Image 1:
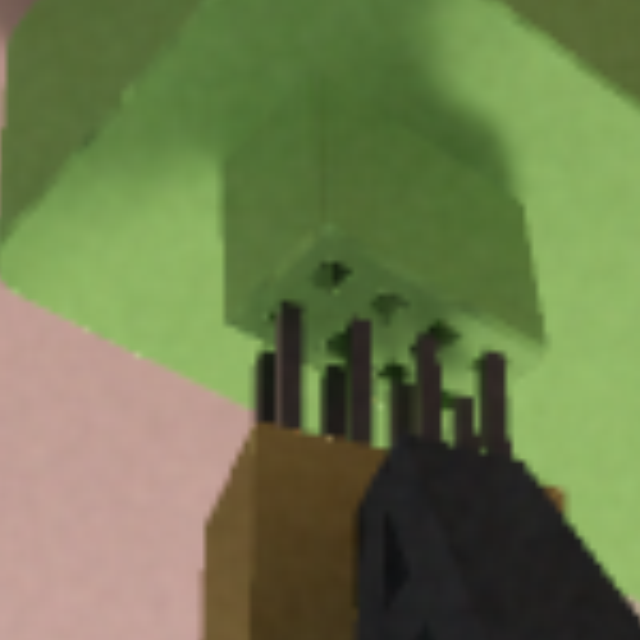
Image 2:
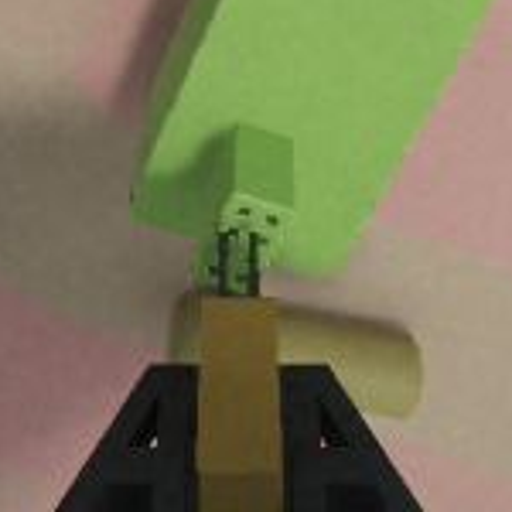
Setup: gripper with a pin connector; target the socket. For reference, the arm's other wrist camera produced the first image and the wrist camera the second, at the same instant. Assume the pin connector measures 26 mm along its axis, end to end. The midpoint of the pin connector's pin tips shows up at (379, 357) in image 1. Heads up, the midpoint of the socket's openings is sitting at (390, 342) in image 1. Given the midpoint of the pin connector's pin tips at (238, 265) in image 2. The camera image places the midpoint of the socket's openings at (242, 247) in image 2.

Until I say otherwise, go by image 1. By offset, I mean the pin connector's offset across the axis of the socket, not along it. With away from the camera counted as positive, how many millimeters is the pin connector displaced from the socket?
-0.8 mm
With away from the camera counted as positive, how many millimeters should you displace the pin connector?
0.8 mm
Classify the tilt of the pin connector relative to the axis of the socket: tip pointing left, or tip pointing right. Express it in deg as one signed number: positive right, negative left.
+3.1
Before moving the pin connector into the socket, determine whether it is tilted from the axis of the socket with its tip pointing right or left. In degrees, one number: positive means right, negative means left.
+3.1
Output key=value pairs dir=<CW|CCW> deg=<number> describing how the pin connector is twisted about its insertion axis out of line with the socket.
dir=CCW deg=20.0
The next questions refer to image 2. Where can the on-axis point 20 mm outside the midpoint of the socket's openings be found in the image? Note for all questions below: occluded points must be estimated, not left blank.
(236, 421)
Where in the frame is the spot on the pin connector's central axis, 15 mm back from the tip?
(238, 398)
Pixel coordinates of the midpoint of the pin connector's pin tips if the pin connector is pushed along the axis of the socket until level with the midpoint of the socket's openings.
(238, 252)
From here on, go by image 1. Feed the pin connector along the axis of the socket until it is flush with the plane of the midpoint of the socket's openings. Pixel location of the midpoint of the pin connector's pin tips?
(376, 333)
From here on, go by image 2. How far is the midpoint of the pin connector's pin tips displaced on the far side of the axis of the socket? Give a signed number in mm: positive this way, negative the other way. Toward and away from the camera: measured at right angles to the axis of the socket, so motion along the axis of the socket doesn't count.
+0.9
